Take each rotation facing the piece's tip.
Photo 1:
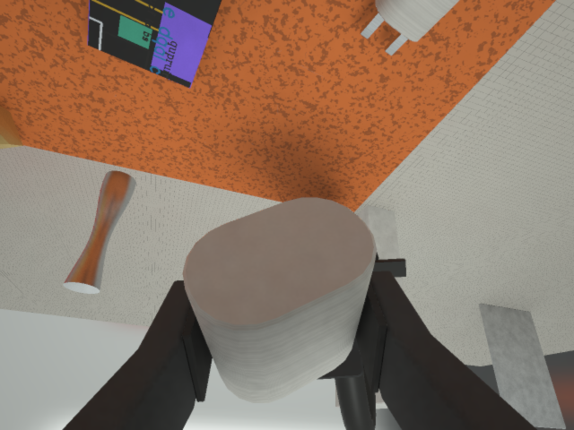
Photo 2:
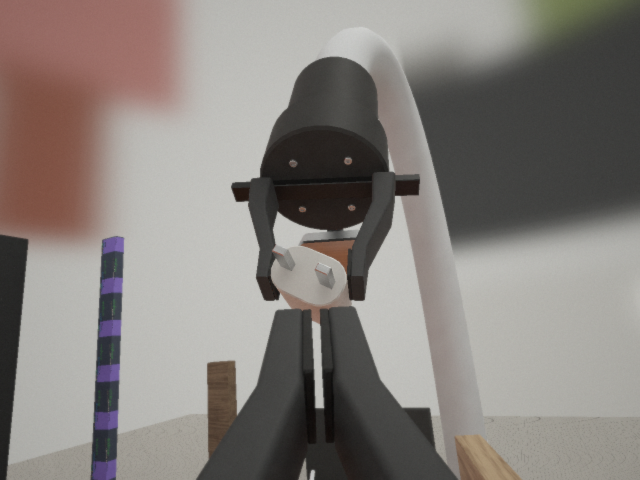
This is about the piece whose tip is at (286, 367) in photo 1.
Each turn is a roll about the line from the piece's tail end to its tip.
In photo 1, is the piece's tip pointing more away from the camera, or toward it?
away
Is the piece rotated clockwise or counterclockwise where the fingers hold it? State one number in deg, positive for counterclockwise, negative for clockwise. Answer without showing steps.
-25
